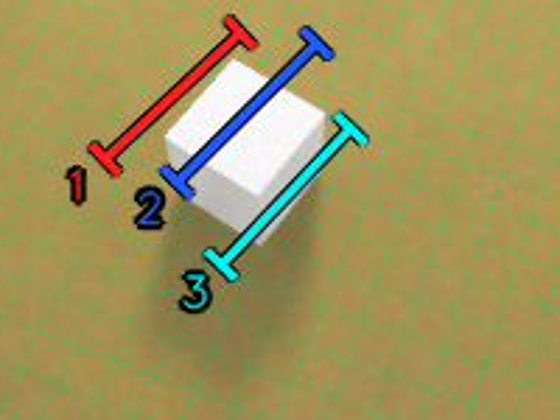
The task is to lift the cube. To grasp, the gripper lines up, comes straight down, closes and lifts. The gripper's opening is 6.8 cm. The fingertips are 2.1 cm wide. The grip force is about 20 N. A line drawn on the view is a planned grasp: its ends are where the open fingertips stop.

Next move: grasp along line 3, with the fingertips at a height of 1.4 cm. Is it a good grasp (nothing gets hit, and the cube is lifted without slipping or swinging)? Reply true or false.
true
